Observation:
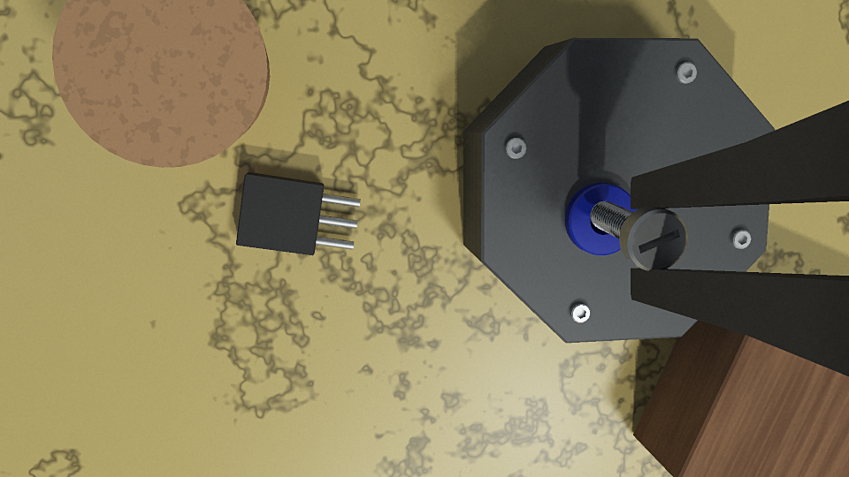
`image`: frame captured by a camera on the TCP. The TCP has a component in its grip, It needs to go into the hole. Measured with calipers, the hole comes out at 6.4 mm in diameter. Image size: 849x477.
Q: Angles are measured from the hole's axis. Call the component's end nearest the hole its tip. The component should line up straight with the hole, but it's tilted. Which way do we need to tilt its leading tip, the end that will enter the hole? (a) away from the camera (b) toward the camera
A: a
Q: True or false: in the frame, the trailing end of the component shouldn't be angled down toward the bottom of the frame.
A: True
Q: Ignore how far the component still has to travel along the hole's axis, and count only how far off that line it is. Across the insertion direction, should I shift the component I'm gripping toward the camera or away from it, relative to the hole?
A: I should shift it away from the camera.
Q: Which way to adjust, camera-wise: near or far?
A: Far.
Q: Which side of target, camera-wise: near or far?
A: Near.
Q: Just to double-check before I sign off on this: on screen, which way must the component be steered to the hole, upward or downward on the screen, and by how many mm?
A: Downward, 1.1 mm
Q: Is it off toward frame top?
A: Yes
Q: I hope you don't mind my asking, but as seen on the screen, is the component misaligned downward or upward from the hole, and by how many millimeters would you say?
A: Upward, 1.1 mm
